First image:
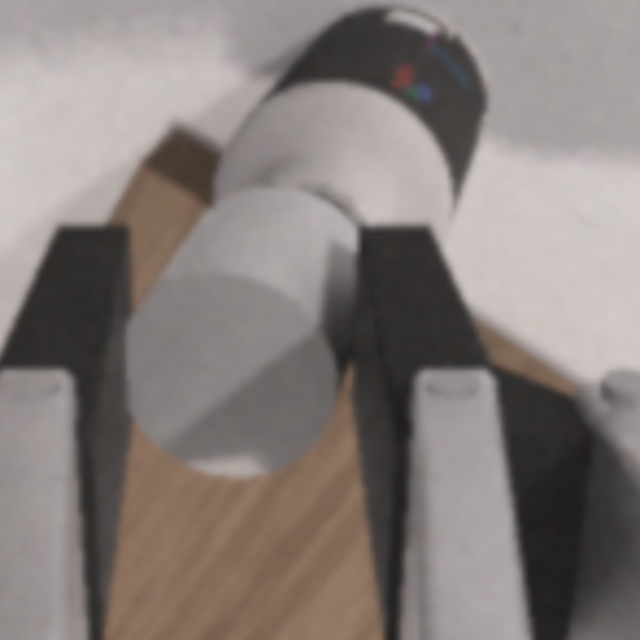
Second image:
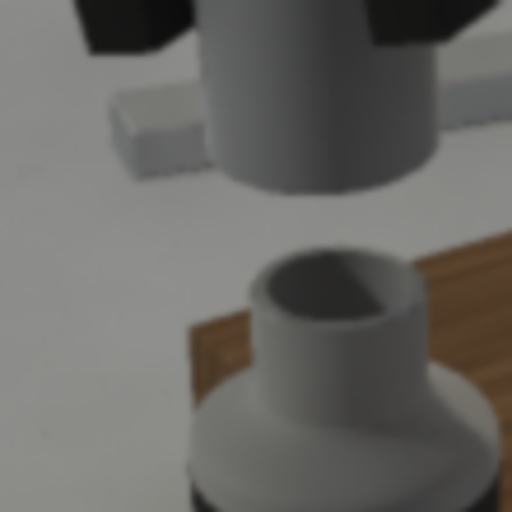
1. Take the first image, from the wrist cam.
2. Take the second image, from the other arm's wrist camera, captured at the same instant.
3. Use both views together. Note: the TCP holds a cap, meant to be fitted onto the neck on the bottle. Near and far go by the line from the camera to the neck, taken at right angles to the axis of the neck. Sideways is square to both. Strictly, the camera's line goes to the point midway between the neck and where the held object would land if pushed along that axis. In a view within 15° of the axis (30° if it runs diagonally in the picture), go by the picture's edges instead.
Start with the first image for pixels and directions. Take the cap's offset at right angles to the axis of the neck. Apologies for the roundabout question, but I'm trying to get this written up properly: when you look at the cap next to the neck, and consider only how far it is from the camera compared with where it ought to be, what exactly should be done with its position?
Move it farther from the camera

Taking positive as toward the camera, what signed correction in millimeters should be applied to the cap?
-1.7 mm
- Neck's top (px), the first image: [306, 245]
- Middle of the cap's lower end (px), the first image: [279, 277]
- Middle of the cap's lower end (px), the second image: [323, 144]
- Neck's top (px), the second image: [338, 285]
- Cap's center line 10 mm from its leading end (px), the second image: [317, 48]
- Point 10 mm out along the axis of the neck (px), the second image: [335, 196]
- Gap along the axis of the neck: 16.5 mm
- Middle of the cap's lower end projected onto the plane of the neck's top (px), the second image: [329, 293]
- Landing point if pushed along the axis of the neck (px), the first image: [306, 232]
